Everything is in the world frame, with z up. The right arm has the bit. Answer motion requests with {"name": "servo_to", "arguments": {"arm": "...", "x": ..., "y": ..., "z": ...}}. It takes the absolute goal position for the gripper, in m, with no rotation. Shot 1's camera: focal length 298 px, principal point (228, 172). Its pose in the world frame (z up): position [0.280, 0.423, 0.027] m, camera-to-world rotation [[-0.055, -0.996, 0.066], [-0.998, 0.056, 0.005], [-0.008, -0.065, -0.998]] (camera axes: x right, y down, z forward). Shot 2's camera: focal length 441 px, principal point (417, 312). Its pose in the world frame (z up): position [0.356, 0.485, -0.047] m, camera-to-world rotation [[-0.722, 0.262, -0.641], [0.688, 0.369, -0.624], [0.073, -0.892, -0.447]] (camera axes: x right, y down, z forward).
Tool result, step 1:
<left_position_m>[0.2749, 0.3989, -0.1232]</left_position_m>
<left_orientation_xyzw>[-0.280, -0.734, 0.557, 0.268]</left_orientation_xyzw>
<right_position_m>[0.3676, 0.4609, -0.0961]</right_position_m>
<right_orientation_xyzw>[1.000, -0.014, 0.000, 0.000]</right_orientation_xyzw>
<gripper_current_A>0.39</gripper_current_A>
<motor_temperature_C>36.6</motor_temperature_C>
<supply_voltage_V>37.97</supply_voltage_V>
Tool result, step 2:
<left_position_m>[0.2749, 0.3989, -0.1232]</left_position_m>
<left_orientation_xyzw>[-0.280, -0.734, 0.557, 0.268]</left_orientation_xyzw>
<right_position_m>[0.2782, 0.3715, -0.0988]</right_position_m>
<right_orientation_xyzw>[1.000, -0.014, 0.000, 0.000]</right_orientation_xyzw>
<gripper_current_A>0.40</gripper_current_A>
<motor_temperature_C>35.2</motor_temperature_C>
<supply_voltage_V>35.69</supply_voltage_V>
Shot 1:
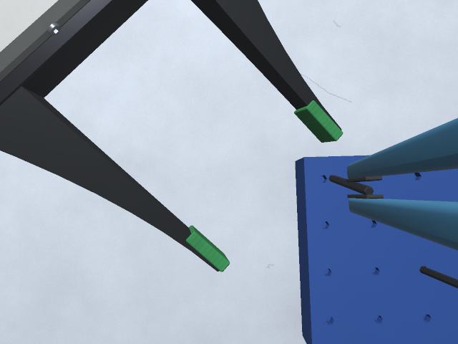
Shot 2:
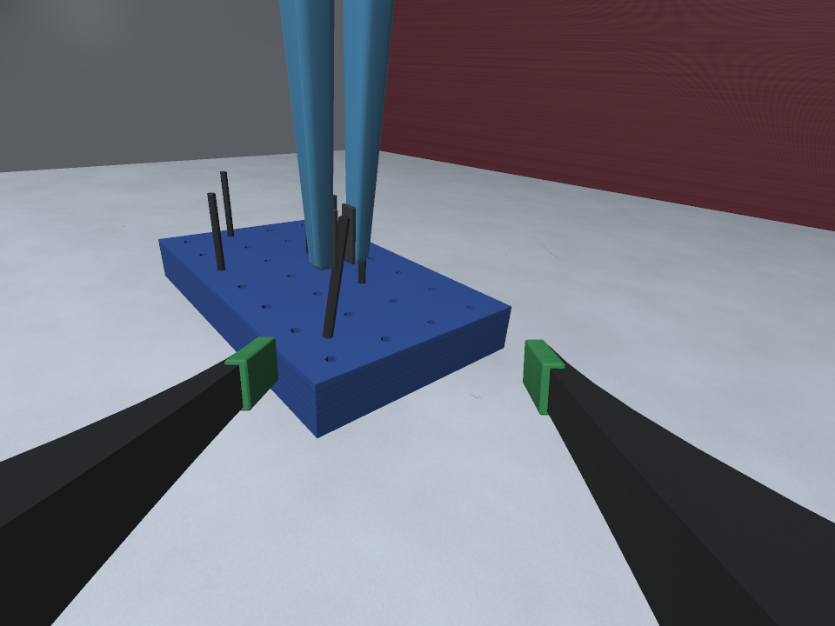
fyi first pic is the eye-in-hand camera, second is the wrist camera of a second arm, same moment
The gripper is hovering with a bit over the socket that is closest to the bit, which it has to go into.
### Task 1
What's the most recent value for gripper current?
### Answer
0.40 A
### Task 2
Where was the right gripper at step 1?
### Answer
[0.3676, 0.4609, -0.0961]
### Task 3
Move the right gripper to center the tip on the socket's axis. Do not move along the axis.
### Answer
{"name": "servo_to", "arguments": {"arm": "right", "x": 0.2782, "y": 0.3736, "z": -0.0988}}
